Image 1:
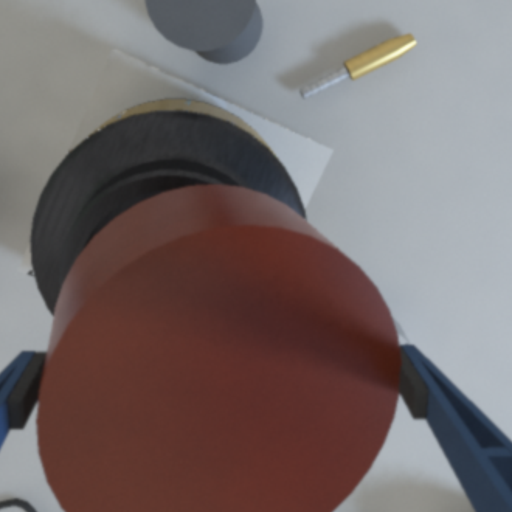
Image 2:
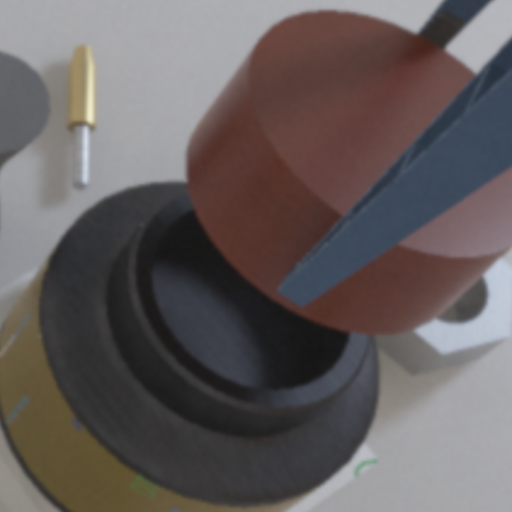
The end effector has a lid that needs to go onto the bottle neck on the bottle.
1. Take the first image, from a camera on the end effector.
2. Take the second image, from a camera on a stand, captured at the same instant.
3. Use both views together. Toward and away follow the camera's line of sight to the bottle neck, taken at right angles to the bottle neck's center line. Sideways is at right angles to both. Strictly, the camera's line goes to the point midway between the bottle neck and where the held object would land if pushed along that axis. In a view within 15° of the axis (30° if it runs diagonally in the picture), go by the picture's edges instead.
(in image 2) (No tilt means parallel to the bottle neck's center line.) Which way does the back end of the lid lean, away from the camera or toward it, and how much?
Away from the camera, 9 degrees.

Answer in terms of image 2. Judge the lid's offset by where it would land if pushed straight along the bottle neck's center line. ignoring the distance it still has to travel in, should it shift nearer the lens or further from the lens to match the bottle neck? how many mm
nearer the lens, 8 mm
